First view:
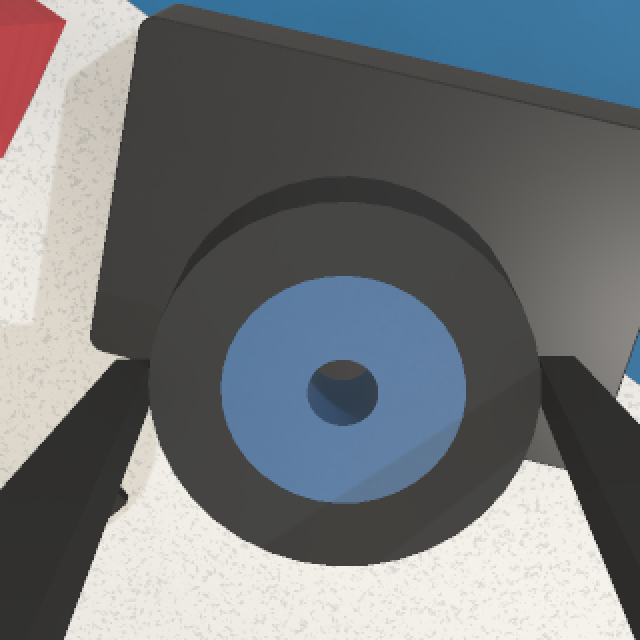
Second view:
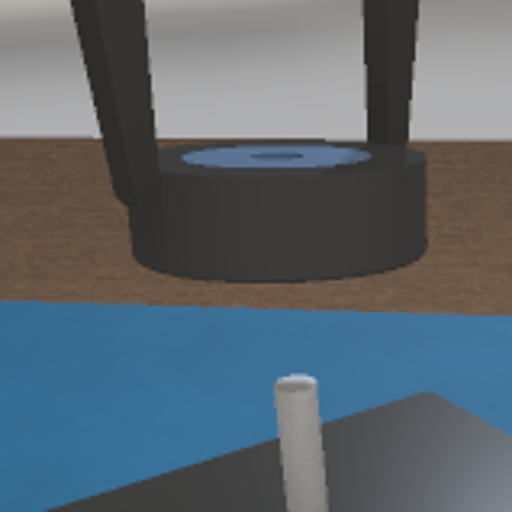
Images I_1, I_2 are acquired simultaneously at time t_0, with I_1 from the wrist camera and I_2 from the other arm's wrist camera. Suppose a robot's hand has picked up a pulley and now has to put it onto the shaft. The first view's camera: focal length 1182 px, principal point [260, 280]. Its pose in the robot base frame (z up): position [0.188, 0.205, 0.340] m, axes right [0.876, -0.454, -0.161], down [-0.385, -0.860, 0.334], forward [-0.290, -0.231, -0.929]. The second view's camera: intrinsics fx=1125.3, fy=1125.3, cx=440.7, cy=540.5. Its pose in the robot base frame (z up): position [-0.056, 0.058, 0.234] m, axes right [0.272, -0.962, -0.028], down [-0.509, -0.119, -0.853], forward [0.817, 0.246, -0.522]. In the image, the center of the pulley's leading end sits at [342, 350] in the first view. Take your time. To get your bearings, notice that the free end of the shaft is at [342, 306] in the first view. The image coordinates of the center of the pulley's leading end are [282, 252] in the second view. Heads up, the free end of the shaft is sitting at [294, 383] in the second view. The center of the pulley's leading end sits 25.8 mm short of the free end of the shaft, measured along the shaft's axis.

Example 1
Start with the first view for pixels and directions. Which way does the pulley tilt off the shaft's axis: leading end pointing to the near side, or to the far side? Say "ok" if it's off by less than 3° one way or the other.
Far side

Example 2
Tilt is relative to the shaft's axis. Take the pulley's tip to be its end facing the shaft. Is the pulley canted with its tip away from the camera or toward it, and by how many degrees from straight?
Tip away from the camera, 4°
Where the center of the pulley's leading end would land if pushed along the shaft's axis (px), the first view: [356, 293]
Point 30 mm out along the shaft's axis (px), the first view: [323, 375]

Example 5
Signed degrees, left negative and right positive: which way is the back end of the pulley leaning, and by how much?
+5°

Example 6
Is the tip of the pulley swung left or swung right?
It's swung left.
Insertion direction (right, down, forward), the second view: [0.03, 0.85, 0.52]
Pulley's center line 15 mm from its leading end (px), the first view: [342, 385]
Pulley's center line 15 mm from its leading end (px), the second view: [278, 171]
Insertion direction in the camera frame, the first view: [0.16, -0.33, 0.93]
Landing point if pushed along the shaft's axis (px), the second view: [295, 376]

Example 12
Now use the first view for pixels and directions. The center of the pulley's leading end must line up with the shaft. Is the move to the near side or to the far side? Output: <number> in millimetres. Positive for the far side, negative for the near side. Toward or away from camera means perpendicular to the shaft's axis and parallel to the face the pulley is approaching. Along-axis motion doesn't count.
3.1
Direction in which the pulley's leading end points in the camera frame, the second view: [0.00, 0.90, 0.43]
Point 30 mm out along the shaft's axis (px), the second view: [279, 235]

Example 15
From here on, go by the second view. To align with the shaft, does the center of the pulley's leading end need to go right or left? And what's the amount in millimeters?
Left, 0.2 mm

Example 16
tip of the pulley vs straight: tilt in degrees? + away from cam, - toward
-6°

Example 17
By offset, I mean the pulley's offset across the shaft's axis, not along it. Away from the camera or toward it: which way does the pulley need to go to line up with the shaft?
toward

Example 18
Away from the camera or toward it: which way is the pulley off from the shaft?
away
